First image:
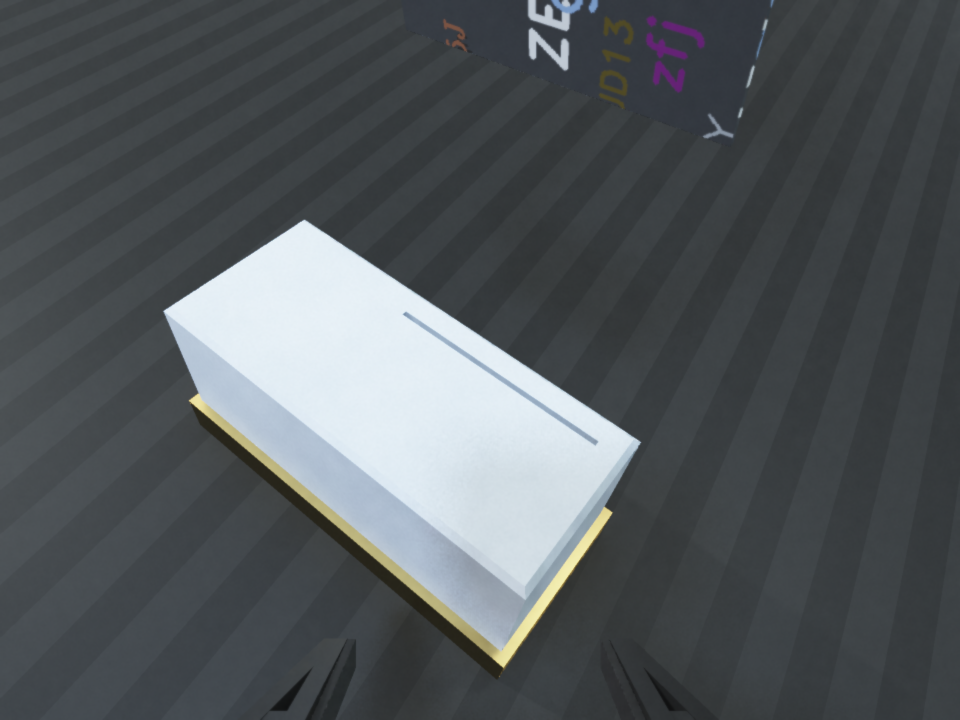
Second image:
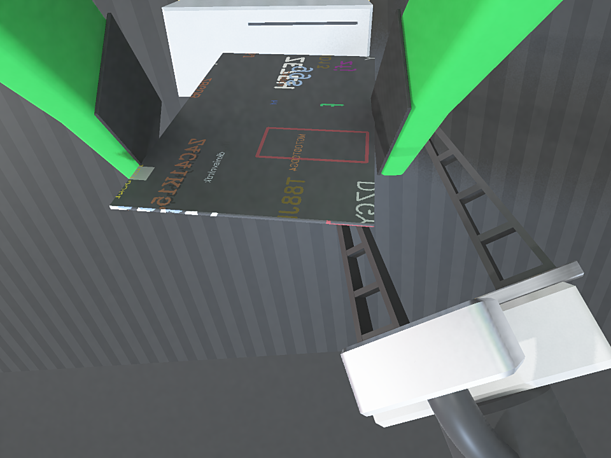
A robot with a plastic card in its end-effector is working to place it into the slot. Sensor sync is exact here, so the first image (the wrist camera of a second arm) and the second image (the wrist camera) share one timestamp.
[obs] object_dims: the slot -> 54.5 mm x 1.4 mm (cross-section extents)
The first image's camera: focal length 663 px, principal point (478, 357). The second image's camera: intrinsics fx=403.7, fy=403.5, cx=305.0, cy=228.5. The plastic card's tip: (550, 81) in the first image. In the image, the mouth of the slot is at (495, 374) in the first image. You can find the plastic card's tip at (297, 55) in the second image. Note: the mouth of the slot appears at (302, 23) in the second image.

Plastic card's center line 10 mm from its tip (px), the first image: (551, 10)
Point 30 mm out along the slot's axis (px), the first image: (512, 281)
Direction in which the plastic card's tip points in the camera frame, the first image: [0.08, 0.57, 0.82]
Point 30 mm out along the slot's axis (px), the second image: (300, 34)
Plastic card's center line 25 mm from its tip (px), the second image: (286, 85)
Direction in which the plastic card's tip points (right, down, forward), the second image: [0.13, -0.68, 0.72]
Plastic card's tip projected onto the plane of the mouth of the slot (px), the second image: (302, 23)
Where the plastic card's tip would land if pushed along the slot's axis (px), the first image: (494, 374)
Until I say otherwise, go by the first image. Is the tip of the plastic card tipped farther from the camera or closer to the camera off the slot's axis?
Farther
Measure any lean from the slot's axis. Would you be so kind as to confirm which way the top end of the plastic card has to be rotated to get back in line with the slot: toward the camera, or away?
Away
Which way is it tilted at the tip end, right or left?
right
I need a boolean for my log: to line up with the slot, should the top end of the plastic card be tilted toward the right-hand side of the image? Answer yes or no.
yes
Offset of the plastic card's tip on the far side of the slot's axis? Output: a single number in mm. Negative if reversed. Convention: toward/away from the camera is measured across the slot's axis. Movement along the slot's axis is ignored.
0
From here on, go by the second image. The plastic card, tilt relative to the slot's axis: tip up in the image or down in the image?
Up
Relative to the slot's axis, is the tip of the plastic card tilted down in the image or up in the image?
Up
